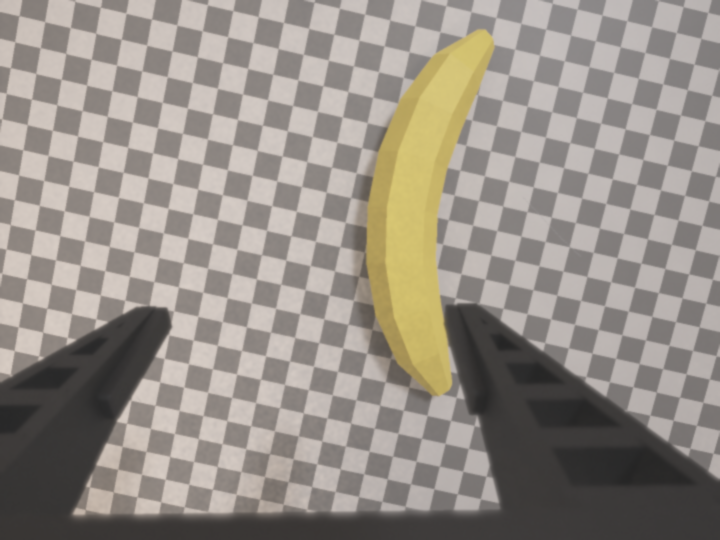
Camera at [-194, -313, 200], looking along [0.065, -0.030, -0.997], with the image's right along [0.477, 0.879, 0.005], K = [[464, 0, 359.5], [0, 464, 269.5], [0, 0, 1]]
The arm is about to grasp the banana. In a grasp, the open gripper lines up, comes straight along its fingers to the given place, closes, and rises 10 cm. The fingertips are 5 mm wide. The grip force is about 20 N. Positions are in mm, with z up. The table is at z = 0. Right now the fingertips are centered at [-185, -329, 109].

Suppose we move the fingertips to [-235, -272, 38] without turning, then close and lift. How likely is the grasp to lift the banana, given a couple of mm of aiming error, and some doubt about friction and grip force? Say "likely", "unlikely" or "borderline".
unlikely

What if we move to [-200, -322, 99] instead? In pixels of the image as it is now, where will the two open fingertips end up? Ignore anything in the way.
[182, 234] and [431, 232]

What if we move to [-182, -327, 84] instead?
[224, 304] and [439, 302]

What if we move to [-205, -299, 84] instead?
[277, 169] and [496, 167]

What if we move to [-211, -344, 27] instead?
[190, 237] and [336, 236]

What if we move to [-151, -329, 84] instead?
[277, 417] and [489, 415]
